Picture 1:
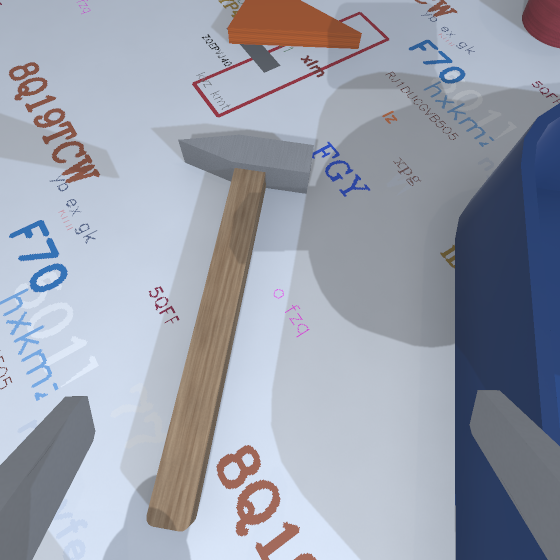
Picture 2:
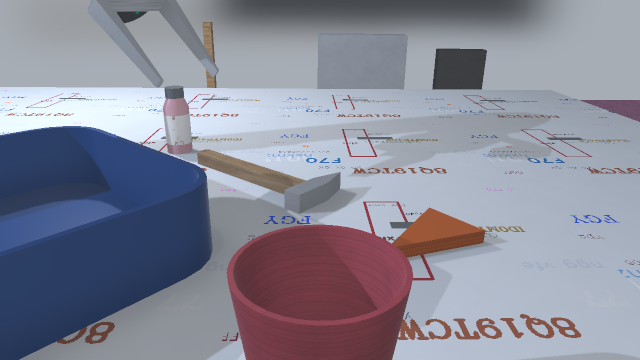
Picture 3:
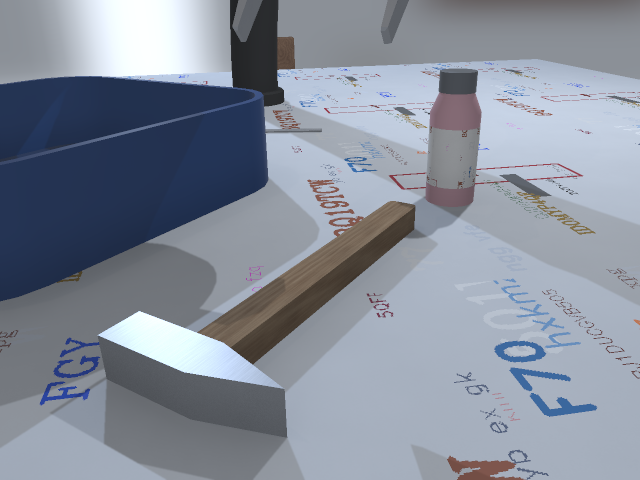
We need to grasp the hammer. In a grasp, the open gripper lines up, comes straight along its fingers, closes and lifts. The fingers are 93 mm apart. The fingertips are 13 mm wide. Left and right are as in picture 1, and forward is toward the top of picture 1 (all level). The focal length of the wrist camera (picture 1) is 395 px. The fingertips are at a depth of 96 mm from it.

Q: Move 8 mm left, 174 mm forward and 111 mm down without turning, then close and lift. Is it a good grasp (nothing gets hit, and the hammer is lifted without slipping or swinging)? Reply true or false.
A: false

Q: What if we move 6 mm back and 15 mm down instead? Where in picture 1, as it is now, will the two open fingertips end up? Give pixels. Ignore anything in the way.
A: (110, 441) and (452, 435)

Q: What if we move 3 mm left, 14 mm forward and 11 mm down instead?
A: (104, 364) and (434, 360)

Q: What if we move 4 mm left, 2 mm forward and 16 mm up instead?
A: (40, 398) and (489, 392)

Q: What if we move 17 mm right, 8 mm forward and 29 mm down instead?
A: (187, 394) and (476, 390)

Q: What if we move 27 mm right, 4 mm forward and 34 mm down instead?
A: (220, 409) and (502, 405)

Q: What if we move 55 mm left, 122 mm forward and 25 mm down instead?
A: (37, 107) and (260, 108)

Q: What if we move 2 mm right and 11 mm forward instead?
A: (107, 366) and (472, 361)
